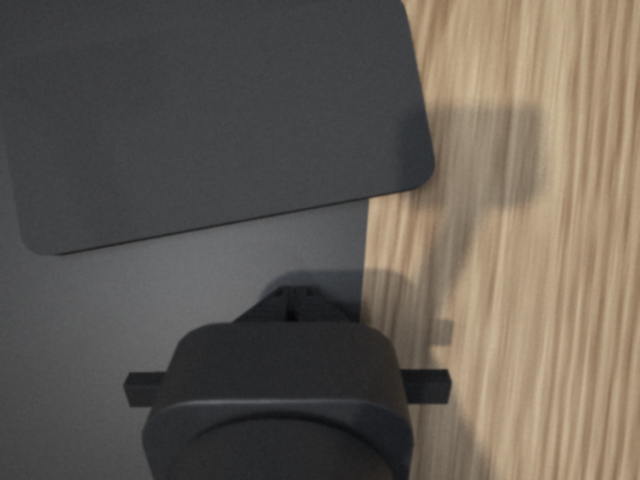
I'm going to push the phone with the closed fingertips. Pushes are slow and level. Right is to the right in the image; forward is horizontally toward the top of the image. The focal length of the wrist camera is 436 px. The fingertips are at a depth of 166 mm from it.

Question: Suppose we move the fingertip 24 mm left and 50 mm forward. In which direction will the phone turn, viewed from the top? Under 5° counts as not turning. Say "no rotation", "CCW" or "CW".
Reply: no rotation

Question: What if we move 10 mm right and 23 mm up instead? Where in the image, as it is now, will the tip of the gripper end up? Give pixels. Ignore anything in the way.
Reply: (321, 299)
